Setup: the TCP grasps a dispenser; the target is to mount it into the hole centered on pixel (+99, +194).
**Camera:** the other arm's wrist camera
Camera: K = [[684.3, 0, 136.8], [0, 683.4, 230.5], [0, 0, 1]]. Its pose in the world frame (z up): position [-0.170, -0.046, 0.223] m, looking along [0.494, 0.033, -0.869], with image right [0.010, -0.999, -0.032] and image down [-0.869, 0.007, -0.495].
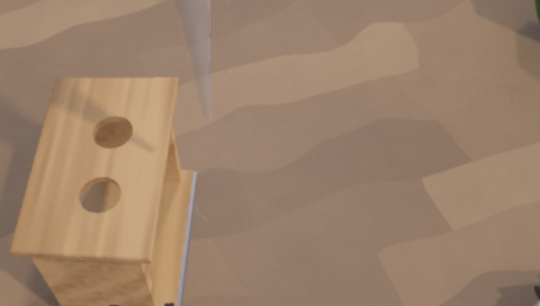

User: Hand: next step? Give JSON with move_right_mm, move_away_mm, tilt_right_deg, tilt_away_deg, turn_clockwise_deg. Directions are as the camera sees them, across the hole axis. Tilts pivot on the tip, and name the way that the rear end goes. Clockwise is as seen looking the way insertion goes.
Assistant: {"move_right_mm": -28.1, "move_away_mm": 5.9, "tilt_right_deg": 0, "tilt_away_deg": -3, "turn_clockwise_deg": 0}

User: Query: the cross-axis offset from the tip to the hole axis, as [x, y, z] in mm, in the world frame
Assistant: [0.2, 28.4, -3.7]

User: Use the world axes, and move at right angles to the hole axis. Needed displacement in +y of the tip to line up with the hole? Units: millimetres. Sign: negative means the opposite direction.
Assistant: 28

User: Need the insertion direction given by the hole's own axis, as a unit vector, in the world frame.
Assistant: [-0.02, -0.13, -0.99]

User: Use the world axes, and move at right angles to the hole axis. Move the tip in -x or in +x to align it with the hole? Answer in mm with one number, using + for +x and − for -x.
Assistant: 0
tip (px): (207, 117)
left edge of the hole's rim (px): (78, 199)
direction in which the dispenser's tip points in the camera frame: [0.17, 0.54, 0.82]
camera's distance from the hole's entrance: 17.1 cm
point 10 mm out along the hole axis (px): (91, 171)
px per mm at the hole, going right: 4.0
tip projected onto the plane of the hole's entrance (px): (215, 186)
